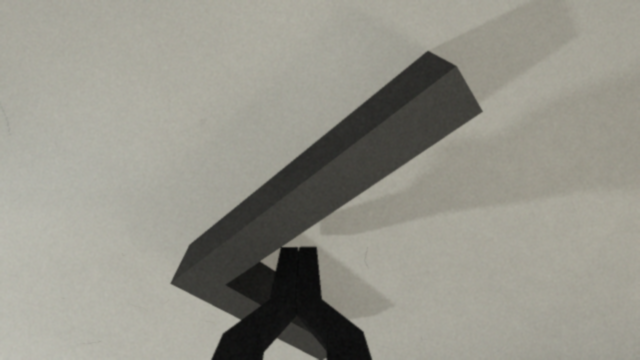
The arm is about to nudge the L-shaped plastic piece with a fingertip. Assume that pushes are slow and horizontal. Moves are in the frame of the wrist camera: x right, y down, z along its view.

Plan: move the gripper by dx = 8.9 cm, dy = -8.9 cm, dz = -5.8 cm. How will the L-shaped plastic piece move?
It slides along with almost no turn.

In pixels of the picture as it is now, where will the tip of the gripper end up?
(555, 34)

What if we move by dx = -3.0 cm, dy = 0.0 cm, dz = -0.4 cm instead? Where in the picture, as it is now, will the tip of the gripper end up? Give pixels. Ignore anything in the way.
(241, 258)

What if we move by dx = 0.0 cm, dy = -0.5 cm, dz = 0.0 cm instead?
(299, 246)
